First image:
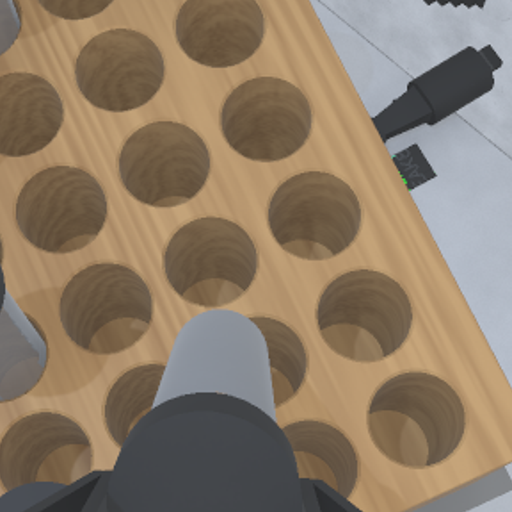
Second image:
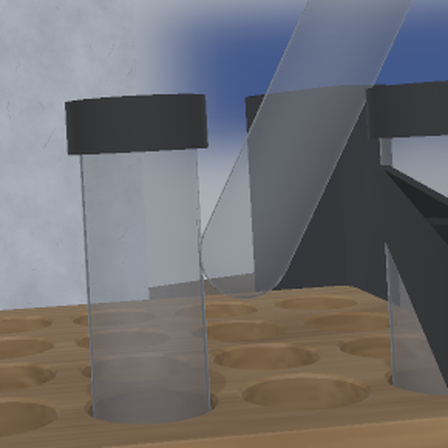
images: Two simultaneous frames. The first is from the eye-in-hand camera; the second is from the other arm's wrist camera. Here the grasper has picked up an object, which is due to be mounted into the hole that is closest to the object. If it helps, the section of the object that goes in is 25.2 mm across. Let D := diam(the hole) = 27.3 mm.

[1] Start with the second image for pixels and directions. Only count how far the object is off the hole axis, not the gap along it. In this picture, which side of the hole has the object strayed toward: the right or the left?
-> It has strayed toward the left.

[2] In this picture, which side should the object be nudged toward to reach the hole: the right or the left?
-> It should be nudged toward the right.

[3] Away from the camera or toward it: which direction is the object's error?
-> Toward the camera.

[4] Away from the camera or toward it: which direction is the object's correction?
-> Away from the camera.

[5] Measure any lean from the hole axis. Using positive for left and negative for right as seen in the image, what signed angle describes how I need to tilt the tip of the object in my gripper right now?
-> -27°

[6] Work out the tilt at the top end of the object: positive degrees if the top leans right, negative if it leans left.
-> +27°

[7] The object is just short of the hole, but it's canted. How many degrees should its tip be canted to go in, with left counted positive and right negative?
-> -27°

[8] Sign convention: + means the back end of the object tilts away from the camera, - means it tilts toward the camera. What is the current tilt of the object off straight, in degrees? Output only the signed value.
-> -7
